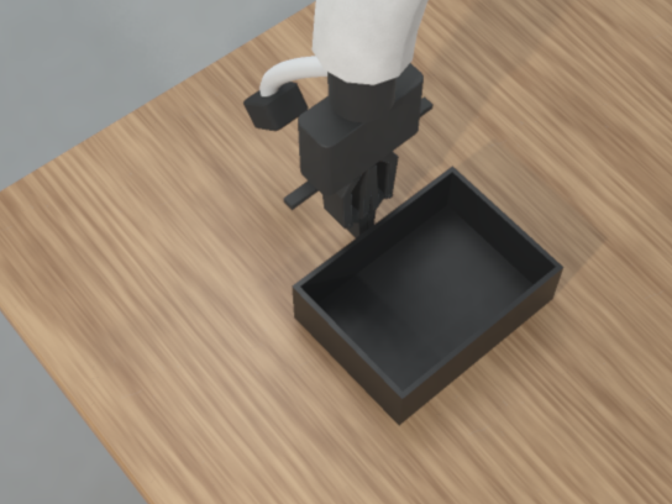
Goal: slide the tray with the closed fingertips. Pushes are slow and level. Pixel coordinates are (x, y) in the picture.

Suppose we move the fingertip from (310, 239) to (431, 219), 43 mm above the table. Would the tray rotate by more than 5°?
Yes.
